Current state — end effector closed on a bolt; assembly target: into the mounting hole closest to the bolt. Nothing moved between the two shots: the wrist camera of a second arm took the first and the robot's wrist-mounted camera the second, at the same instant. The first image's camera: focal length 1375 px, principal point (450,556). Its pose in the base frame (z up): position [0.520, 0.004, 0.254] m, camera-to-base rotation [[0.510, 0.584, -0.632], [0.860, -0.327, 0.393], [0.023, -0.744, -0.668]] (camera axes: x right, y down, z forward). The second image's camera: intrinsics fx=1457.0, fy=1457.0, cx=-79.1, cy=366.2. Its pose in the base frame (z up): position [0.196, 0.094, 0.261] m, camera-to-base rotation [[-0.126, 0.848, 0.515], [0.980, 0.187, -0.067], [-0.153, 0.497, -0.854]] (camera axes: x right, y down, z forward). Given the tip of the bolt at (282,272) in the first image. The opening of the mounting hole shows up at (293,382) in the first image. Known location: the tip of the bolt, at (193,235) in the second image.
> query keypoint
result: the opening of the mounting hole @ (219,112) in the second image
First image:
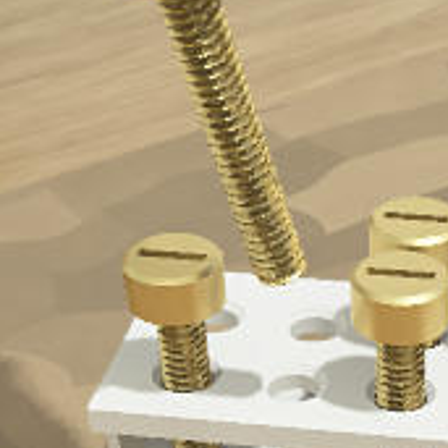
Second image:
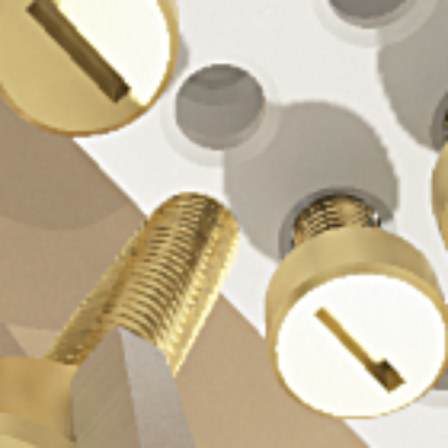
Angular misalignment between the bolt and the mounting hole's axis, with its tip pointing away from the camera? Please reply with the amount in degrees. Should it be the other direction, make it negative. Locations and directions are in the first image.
+1

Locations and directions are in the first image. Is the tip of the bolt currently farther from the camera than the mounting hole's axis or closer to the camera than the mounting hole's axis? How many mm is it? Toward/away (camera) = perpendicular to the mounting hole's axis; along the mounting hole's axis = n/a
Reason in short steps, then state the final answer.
The first image: tip at (282,272), mounting hole at (293,382)
The second image: tip at (193,235), mounting hole at (219,112)
Let g be the gap along the axis, d the offset away from the first image's camera, and s the offset to the right in the first image
s ≈ -0.9 mm
In the first image it looks 24.3 mm out along the axis: 0.82 g + 0.57 d = 24.3
In the second image it looks 14.6 mm out along the axis: 0.34 g - 0.72 d + 0.6 s = 14.6
Solving: g = 33.3 mm, d = -5.3 mm
Answer: closer, 5.3 mm

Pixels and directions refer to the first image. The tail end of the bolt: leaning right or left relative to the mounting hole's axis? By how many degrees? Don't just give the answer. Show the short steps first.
Tip at (282,272)
50 mm back along its center line: (209,59)
If it were straight, that would be at (267,49)
The difference has a component of 58.5 px left
At about 5.11 px/mm, that's 58.5 / 5.11 = 11.4 mm
Its tail end leans asin(11.4 / 50) = 13° that way, so its tip points right
Answer: left, 13°
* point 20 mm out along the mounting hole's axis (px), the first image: (288,310)
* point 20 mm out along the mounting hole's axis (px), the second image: (223,166)
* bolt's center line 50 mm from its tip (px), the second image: (90,397)
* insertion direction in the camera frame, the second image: [0.15, -0.50, 0.85]
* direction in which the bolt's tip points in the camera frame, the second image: [0.35, -0.38, 0.86]
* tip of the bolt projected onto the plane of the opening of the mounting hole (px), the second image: (192,138)
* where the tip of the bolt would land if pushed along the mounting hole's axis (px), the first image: (290,395)

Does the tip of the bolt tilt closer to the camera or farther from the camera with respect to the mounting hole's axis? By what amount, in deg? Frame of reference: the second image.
farther, 8°

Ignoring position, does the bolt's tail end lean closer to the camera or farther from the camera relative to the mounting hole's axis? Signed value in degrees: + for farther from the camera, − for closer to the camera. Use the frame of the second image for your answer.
-8
